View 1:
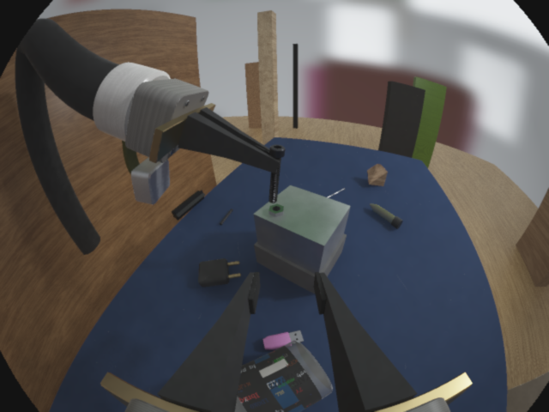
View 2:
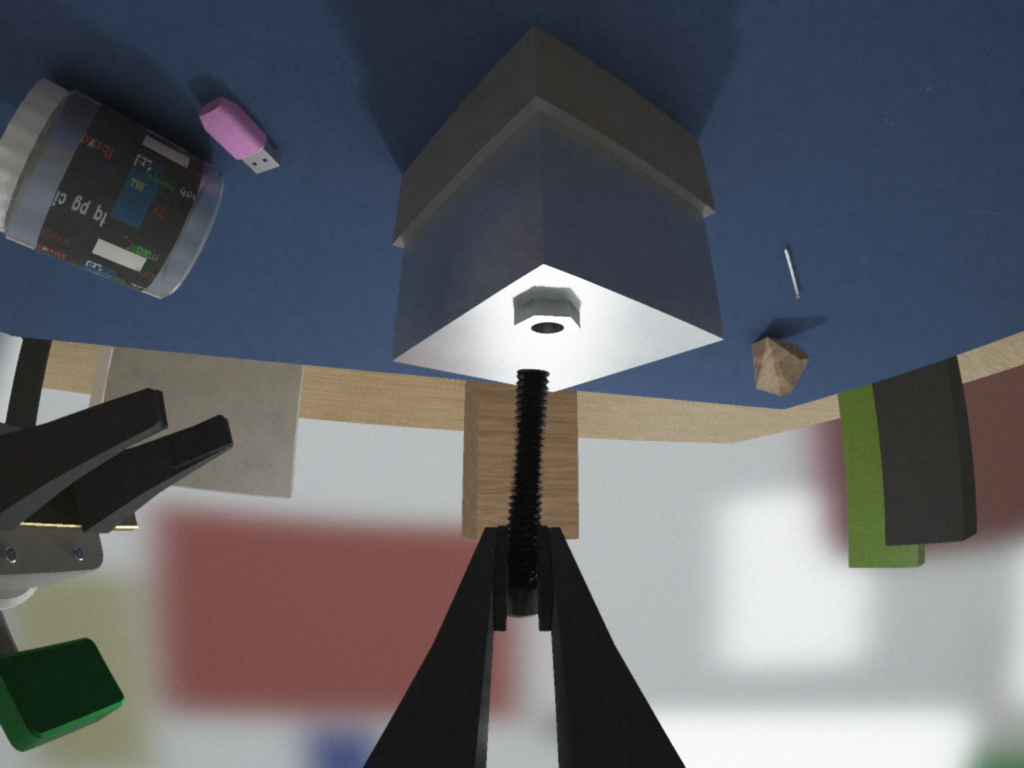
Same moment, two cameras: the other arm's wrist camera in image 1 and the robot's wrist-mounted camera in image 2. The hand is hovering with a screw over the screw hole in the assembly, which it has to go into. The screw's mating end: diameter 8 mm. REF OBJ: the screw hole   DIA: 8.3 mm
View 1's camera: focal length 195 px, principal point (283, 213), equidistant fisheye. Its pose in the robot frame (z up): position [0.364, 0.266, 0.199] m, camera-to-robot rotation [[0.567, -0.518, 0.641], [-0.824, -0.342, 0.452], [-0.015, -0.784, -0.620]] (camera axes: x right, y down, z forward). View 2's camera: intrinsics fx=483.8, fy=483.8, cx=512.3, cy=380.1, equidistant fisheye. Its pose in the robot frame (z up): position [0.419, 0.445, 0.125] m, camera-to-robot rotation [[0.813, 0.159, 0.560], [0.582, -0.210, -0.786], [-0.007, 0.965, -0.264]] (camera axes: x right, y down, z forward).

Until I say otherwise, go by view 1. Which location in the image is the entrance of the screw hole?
(276, 208)
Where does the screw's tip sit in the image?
(272, 201)
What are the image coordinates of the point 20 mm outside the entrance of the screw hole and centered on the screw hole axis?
(275, 191)
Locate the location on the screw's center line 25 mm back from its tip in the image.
(274, 178)
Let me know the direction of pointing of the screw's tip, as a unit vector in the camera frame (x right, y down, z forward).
[-0.10, 0.75, 0.66]
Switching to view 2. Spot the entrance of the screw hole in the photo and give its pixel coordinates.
(547, 328)
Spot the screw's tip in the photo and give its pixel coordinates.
(533, 371)
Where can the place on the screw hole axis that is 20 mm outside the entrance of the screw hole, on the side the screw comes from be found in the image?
(548, 410)
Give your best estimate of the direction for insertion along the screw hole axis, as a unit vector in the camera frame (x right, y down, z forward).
[0.01, -0.96, 0.26]
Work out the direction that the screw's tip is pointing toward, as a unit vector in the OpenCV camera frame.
[0.06, -0.99, 0.15]
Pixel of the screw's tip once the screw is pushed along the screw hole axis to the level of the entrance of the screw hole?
(533, 323)
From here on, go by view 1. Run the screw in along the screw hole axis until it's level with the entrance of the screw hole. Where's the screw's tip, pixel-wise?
(273, 210)
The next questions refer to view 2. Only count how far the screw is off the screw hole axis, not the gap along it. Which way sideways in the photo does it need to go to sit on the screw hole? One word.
right
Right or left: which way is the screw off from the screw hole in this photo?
It's off to the left.
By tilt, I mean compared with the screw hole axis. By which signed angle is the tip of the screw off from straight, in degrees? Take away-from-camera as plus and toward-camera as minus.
-6°
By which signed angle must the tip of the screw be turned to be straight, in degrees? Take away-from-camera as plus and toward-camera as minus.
+6°
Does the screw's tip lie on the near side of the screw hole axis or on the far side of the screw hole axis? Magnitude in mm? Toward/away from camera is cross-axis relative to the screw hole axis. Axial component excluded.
3 mm to the near side
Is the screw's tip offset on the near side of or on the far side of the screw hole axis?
near side
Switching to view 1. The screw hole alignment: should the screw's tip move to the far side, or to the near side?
far side
